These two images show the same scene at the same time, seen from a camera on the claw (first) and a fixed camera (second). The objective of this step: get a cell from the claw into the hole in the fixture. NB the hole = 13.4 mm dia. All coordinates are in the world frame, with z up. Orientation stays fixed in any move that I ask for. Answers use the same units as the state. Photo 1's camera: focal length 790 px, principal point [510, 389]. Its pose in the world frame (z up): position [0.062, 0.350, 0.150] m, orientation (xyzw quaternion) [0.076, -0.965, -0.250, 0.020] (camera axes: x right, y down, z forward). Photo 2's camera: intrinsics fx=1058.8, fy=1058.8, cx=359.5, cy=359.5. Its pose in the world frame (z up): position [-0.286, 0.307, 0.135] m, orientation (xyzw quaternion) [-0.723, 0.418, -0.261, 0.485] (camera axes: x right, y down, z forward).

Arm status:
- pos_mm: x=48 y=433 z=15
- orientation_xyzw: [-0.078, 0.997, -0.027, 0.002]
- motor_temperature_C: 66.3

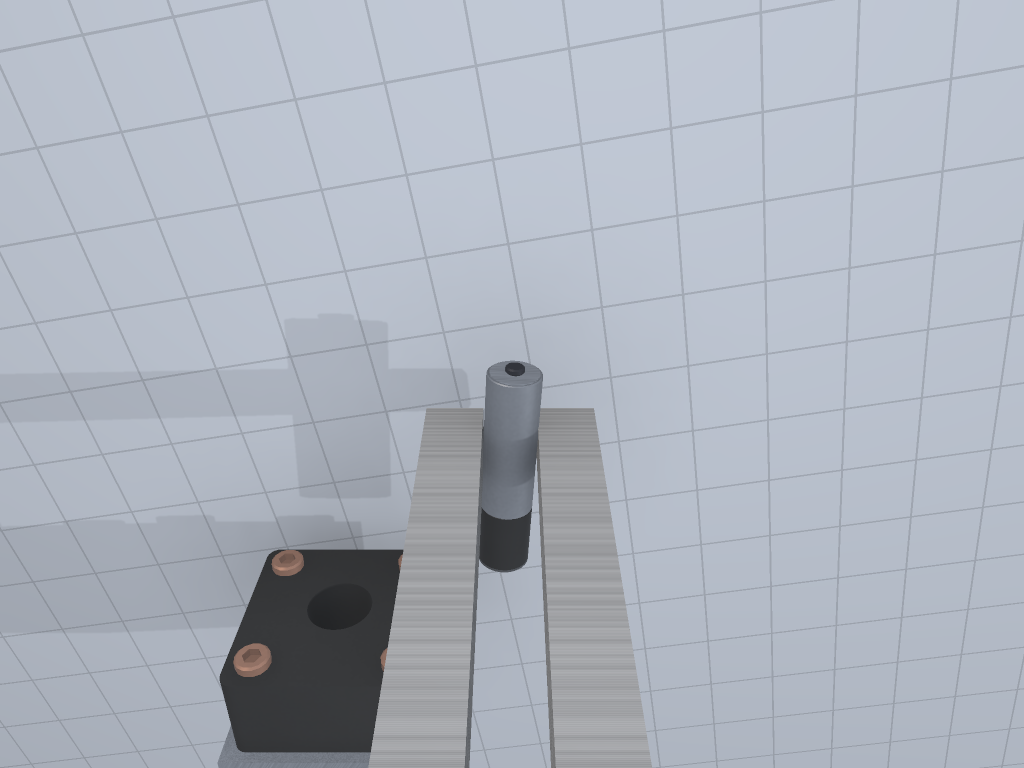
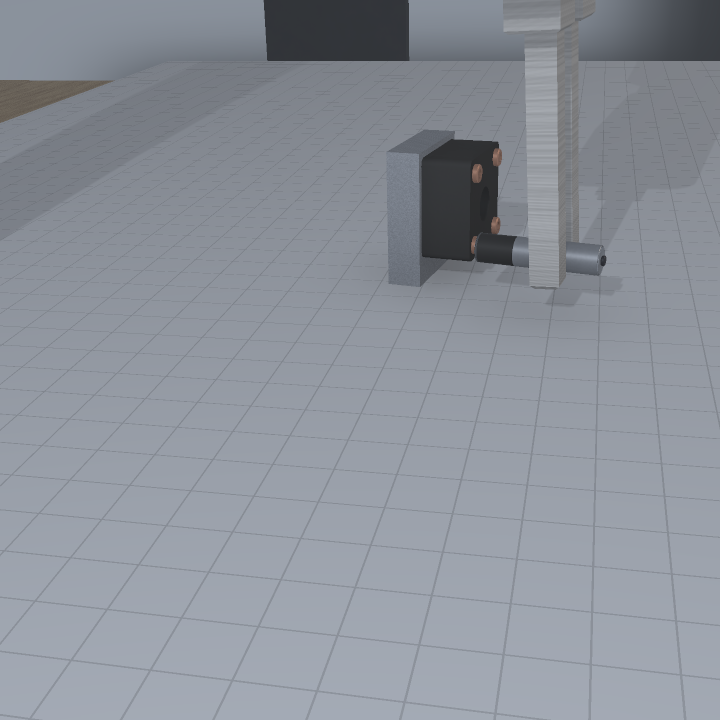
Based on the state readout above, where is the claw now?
x=48 y=433 z=15
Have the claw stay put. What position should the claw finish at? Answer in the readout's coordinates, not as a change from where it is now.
x=48 y=433 z=15
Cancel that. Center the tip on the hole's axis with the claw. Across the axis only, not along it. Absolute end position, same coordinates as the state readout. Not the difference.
x=82 y=438 z=22
